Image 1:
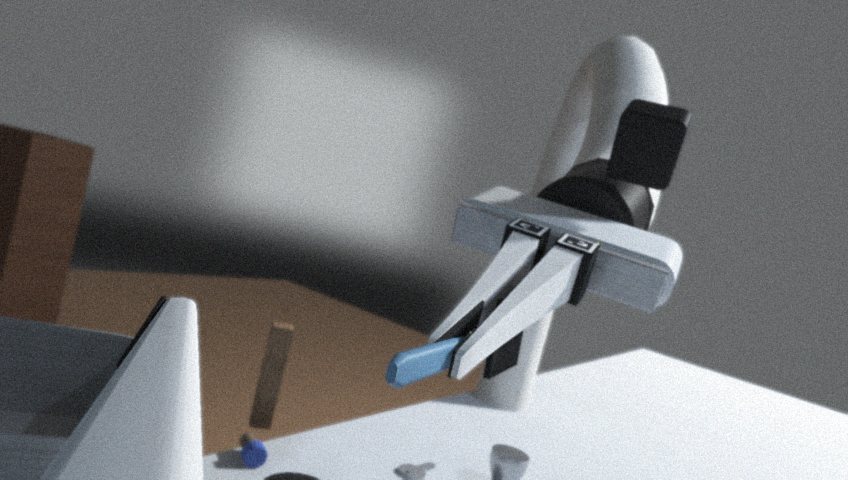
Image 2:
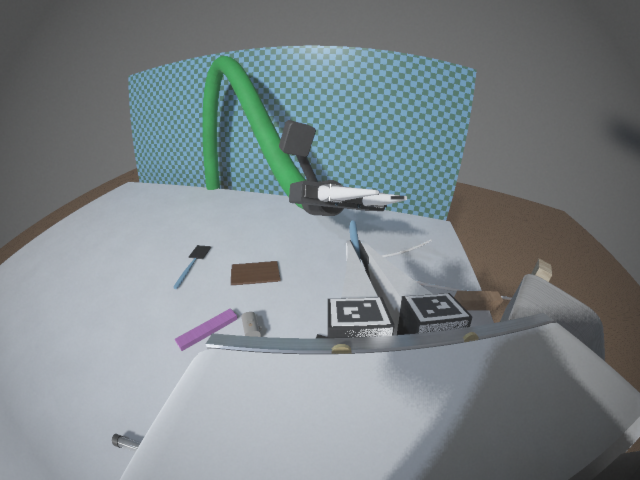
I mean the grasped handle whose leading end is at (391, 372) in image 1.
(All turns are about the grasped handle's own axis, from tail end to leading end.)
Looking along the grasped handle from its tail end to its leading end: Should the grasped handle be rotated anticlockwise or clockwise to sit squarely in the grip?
anticlockwise

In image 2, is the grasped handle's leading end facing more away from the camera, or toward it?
away

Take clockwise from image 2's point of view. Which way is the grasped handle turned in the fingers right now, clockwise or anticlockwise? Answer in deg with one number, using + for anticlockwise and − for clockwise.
-9
